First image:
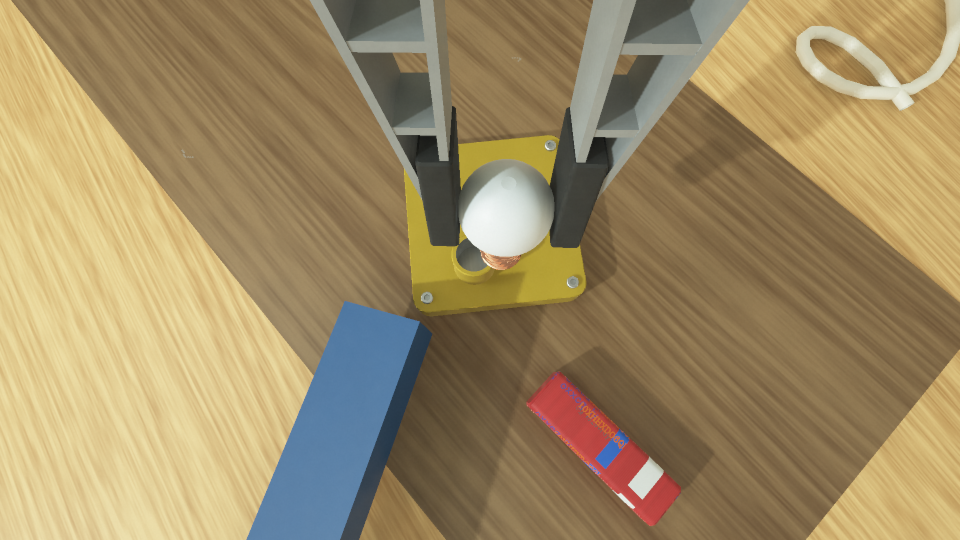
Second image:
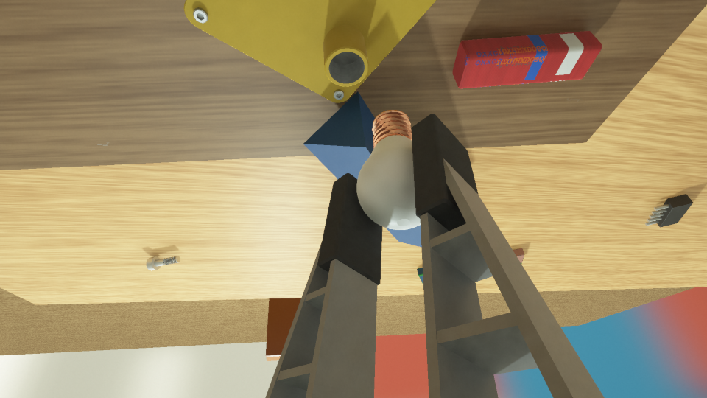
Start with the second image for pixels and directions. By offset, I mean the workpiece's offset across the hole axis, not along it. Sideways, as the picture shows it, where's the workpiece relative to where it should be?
Too far right
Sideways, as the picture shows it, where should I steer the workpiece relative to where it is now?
Further left
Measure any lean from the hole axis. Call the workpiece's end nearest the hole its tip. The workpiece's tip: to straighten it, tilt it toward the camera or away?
Toward, by 5°.
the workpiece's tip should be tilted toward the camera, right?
yes
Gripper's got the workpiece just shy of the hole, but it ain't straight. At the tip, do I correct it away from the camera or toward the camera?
Toward
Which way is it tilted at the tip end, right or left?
right
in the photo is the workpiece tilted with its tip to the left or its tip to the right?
right
